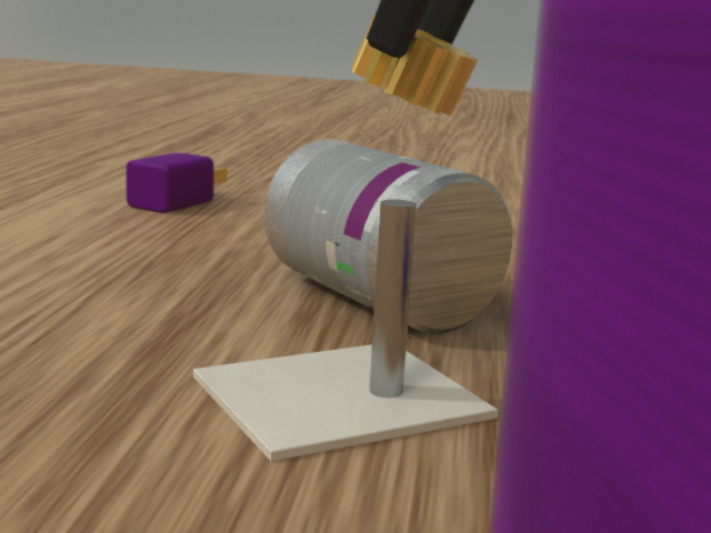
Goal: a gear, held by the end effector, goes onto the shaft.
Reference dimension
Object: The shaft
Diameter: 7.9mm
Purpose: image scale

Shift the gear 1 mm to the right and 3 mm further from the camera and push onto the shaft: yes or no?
No. Swing the gear's tail end 20.7 degrees to the left and 3.5 degrees further from the camera, pivoting on its bottom. Then make that move, and guide it straight on.
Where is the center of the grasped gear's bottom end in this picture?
(402, 91)
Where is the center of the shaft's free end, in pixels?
(398, 203)
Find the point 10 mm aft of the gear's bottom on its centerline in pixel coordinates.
(422, 46)
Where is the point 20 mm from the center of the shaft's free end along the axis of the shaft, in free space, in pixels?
(404, 111)
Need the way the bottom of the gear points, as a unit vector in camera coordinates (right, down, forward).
[-0.40, 0.86, 0.32]
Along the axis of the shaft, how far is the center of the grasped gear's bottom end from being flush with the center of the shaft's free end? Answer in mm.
25 mm
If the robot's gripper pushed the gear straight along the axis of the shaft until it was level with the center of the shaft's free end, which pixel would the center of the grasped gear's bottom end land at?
(394, 205)
